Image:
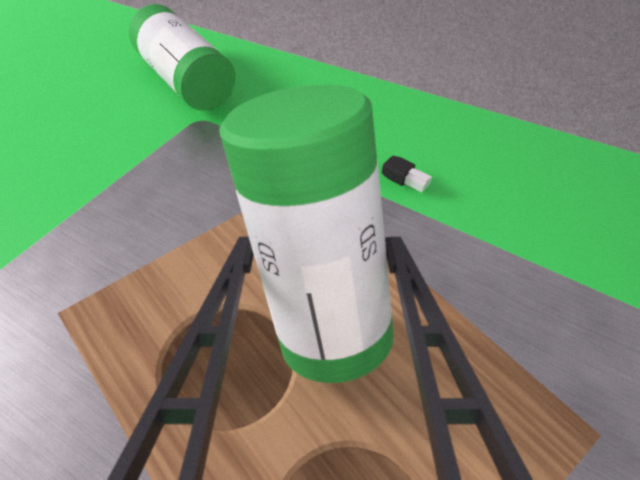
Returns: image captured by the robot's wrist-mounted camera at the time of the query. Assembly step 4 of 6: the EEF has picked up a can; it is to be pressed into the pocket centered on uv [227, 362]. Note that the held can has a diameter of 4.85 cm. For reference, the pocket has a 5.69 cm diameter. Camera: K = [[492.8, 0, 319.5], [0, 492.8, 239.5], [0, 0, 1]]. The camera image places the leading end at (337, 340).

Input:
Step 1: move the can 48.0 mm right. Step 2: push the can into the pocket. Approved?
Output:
Not yet. That move goes the wrong way. Swing the can's top 8° right and 17° to the near side, pivoting on its leading end. Move the can 48.0 mm left. Then slide it straight in.
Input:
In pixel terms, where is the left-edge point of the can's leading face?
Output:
(287, 350)
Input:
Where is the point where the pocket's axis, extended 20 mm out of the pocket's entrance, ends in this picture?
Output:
(221, 340)
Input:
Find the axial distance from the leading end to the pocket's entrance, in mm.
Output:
7.2
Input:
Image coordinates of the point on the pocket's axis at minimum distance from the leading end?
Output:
(225, 355)
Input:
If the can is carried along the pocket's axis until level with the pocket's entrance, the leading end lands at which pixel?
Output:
(336, 348)
